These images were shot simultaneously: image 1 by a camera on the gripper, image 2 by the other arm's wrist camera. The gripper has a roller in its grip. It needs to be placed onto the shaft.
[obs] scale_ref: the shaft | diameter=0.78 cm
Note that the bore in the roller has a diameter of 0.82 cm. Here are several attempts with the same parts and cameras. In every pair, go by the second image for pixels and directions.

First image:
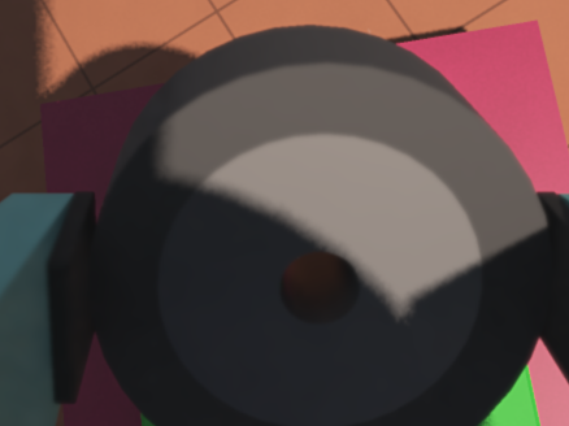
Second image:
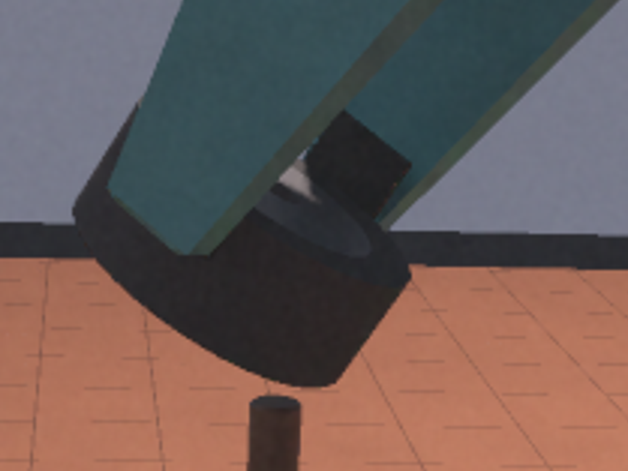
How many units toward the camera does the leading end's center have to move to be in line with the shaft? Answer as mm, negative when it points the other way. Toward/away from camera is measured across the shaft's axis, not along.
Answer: 7
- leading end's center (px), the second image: (207, 291)
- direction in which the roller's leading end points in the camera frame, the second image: [-0.54, 0.77, 0.35]

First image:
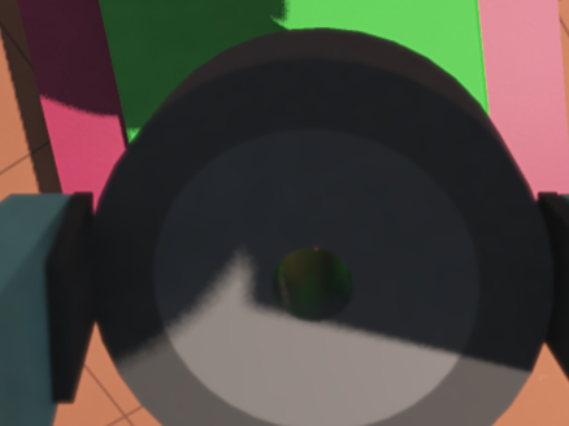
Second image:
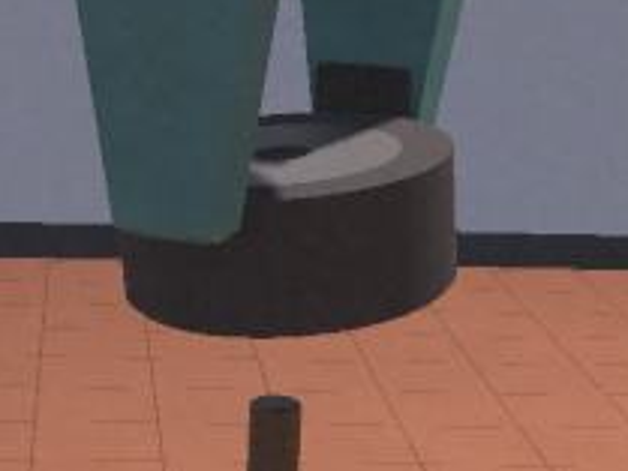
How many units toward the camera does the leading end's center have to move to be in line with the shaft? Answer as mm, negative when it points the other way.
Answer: -4
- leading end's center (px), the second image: (290, 283)
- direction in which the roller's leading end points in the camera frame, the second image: [0.07, 0.92, 0.39]

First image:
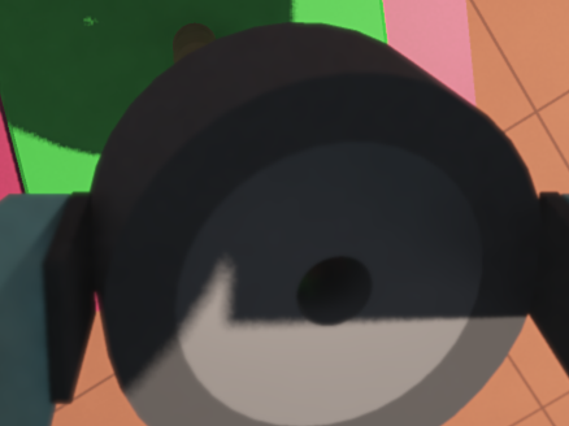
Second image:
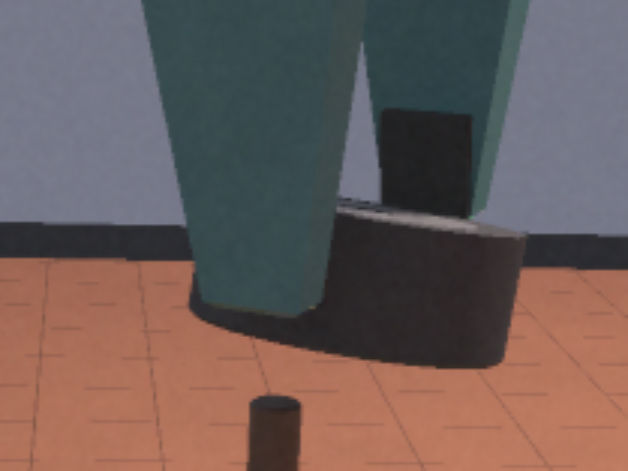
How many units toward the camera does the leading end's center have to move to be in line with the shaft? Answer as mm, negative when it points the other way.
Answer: 5
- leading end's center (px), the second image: (344, 336)
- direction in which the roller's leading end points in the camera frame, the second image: [-0.16, 0.97, 0.18]

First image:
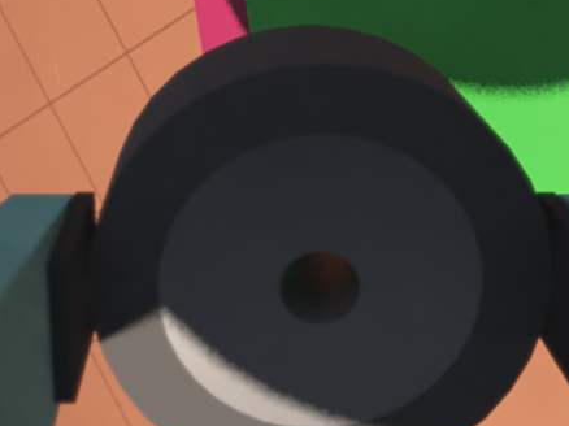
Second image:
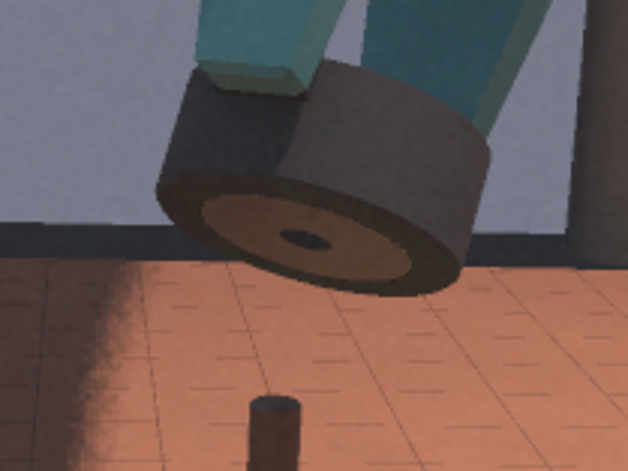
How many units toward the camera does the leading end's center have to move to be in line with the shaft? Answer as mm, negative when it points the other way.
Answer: 11
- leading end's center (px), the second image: (305, 240)
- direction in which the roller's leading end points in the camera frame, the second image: [-0.27, 0.94, -0.19]

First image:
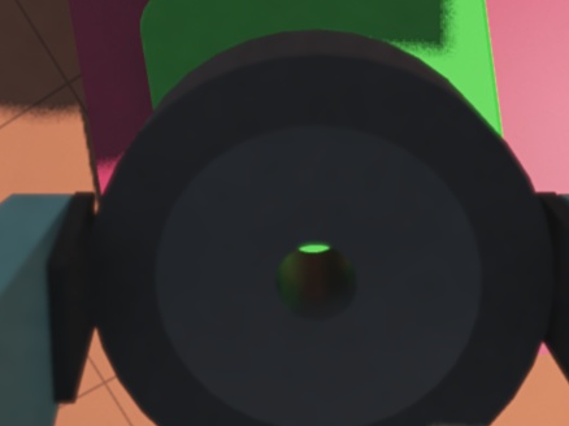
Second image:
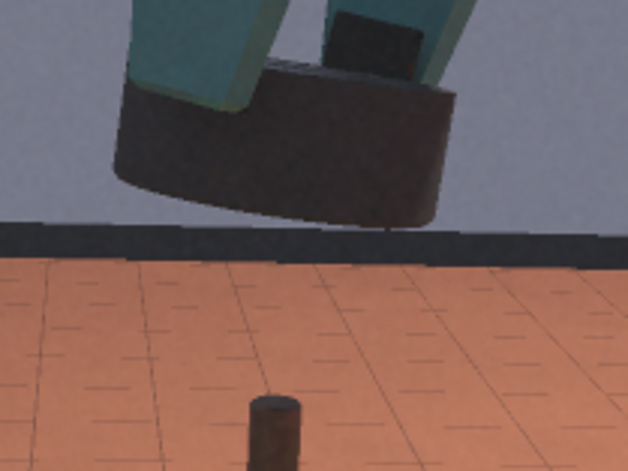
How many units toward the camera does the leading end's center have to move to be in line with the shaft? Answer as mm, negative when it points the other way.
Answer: 5
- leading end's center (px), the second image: (272, 198)
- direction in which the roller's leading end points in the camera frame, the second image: [-0.15, 0.96, 0.23]

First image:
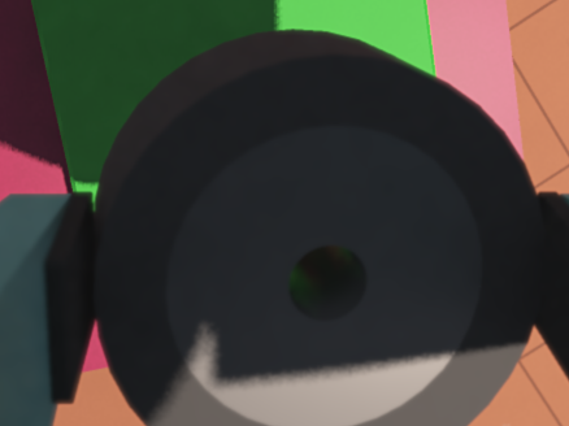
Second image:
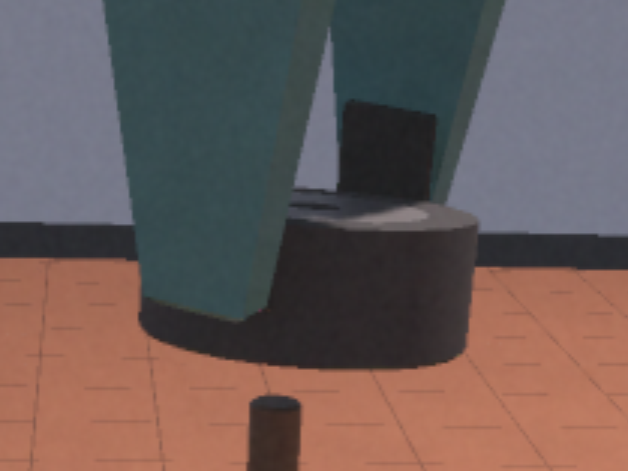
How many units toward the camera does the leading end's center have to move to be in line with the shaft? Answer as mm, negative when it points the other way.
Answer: -3
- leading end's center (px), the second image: (301, 337)
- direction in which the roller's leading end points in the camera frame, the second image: [-0.07, 0.97, 0.23]
